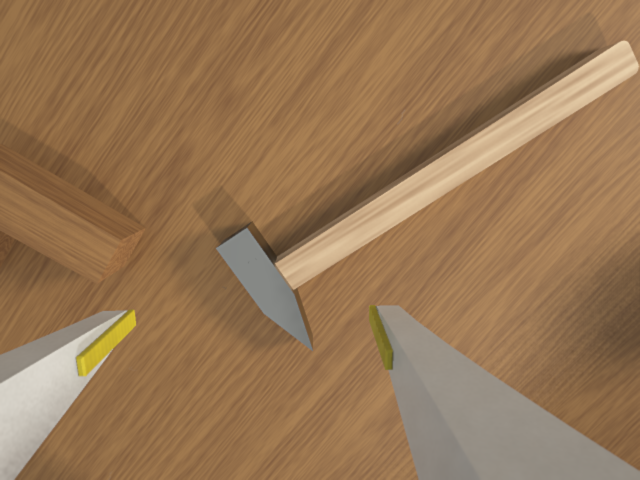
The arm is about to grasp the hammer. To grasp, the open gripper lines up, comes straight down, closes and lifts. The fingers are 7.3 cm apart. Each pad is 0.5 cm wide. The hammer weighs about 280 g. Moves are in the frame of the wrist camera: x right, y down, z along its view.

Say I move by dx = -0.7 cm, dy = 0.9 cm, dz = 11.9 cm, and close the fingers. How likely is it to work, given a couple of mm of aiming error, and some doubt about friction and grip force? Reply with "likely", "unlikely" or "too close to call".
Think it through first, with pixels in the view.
Open fingertips: (211, 294) and (333, 292)
Their height above the table: 1.7 cm
Way in: clear.
The fingers overlap it by 0.5 cm from their tips.
Width at the pads: 2.7 cm
Once gripped, the pads press on it about 15° from head-on.
Weight: about 280 g
Center of mass: (293, 263), 2.1 cm horizontally from the middle of where it's gripped
The pads can hold that.
Answer: likely

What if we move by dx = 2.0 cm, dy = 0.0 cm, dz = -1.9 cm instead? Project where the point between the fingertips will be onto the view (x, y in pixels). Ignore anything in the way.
(317, 327)

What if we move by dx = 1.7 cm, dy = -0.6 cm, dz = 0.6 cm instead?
(307, 292)

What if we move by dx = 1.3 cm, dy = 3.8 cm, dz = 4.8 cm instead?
(302, 383)

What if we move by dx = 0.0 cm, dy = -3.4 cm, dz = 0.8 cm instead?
(256, 207)

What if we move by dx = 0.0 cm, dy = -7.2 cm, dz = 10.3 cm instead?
(282, 152)

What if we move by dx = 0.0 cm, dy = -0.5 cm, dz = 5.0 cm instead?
(271, 283)

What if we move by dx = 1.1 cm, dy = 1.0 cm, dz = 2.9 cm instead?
(293, 328)

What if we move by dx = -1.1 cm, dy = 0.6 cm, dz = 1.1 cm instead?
(226, 327)
